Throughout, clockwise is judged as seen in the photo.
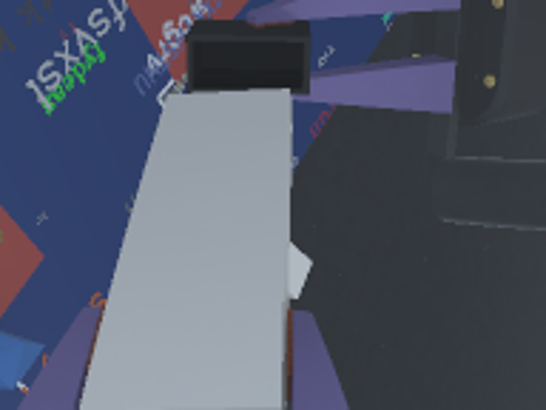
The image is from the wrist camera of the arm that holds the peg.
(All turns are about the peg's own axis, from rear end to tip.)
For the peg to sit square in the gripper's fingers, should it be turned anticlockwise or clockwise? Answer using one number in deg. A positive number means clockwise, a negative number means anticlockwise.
+4
